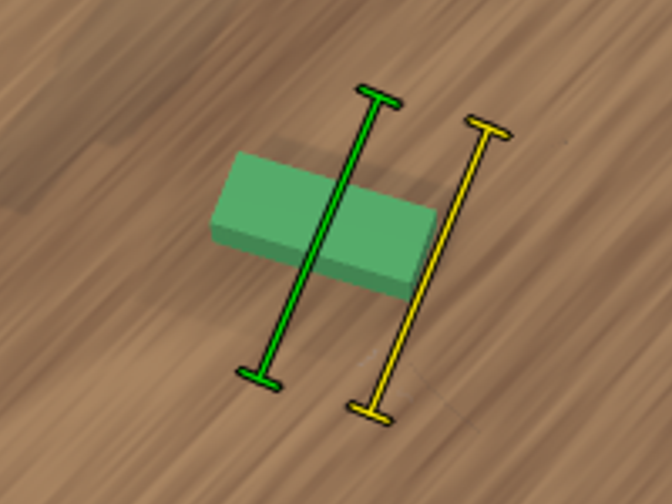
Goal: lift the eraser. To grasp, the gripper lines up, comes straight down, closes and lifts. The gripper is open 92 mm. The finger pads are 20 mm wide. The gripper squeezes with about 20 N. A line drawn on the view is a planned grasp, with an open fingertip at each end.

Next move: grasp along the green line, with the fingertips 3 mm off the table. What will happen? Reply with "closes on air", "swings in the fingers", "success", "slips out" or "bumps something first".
success
